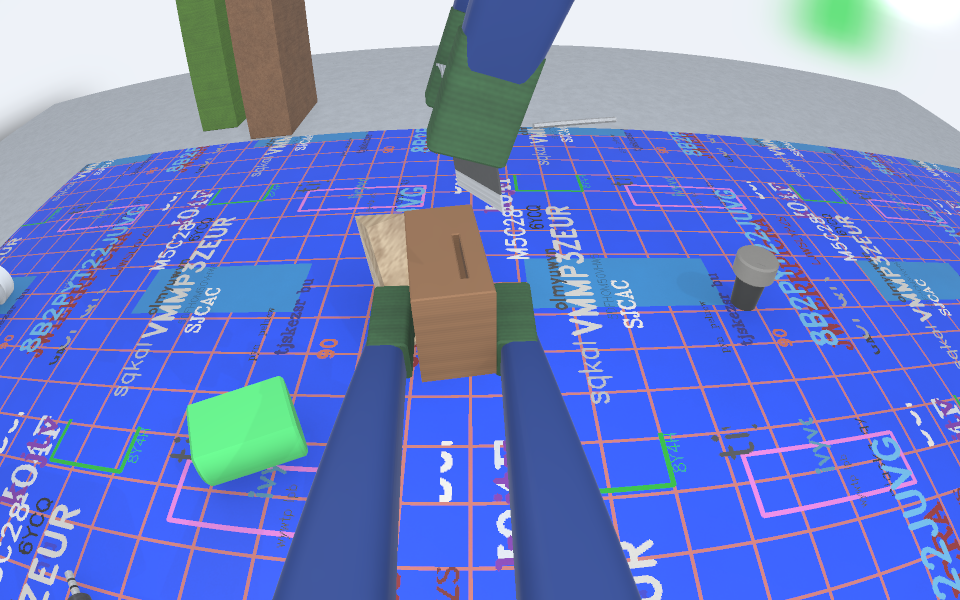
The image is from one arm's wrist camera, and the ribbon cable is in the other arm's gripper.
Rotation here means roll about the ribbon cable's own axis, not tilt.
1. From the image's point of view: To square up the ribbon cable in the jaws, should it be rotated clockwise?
Yes

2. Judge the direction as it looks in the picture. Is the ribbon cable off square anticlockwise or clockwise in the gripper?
Anticlockwise

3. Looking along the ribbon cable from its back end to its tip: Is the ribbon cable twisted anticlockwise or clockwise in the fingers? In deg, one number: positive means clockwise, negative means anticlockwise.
-27.5
